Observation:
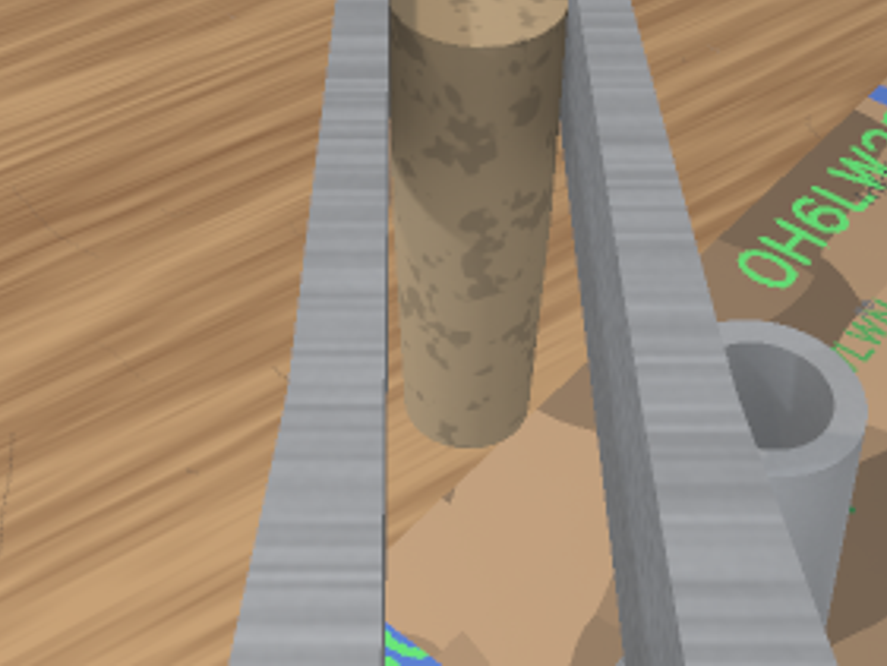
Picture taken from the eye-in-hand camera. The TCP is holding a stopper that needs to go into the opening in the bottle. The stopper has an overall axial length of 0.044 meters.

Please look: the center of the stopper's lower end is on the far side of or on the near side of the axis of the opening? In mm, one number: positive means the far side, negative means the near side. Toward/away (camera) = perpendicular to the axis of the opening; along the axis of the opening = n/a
-14.4
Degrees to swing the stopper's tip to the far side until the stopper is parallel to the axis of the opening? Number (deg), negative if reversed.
0
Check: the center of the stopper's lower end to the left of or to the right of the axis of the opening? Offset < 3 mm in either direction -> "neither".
Left
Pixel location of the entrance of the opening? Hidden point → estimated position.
(762, 394)
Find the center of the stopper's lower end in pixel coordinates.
(466, 399)
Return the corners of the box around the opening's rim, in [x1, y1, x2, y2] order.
[690, 342, 834, 450]
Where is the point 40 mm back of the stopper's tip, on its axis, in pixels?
(476, 33)
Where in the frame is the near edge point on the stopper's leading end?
(457, 447)
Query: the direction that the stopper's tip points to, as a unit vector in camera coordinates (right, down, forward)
[0.00, 0.85, 0.52]
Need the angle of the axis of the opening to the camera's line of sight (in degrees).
44°
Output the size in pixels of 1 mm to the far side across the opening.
7.8
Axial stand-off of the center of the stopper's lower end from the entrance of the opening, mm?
9.5 mm
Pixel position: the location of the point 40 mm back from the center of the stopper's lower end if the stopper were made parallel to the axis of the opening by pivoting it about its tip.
(476, 33)
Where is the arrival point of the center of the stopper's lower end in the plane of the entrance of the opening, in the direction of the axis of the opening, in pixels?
(464, 472)
